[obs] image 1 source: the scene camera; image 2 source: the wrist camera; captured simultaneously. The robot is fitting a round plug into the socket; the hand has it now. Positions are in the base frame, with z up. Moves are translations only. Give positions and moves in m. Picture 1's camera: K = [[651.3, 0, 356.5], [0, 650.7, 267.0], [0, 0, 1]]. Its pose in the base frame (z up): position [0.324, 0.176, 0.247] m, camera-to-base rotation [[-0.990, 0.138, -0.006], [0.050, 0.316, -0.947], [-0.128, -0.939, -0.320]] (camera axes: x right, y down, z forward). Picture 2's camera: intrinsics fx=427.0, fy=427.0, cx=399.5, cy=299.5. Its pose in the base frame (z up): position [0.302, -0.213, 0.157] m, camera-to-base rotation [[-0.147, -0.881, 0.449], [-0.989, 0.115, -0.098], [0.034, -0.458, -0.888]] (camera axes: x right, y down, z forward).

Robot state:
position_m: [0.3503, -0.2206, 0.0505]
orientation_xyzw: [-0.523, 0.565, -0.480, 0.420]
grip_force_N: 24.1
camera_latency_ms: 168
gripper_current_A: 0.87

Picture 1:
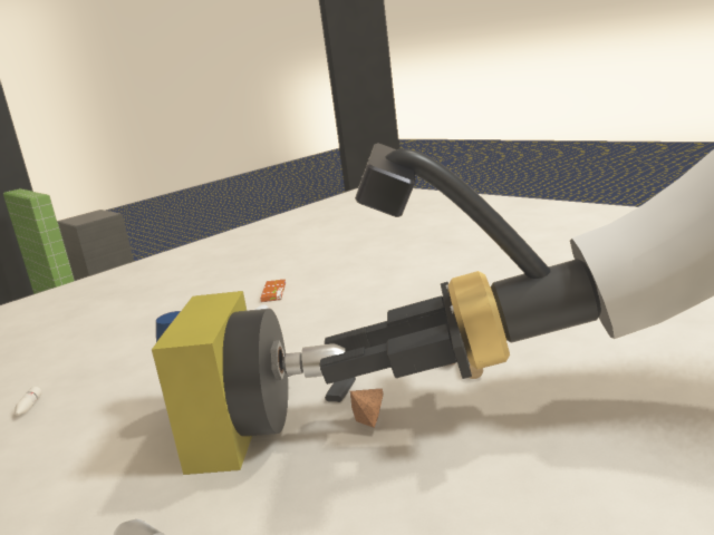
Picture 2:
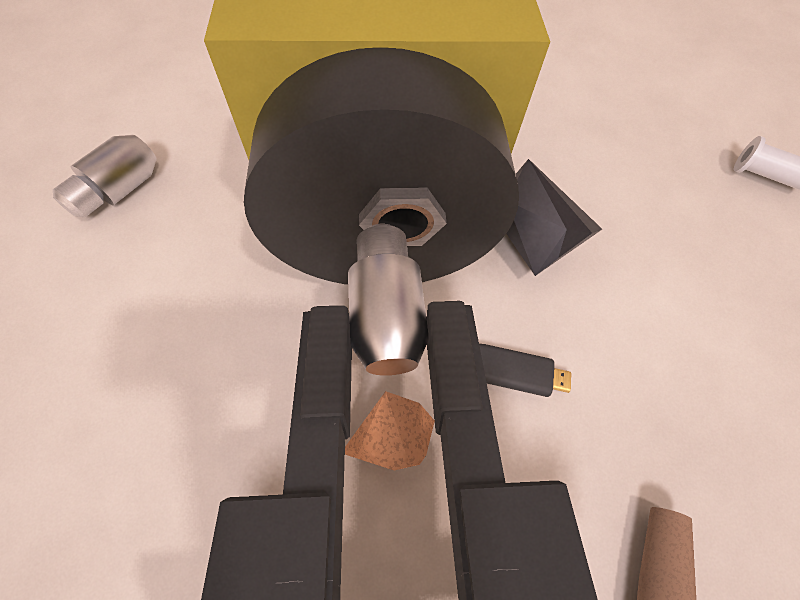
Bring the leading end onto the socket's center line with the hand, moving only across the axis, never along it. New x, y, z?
[0.3496, -0.2274, 0.0509]
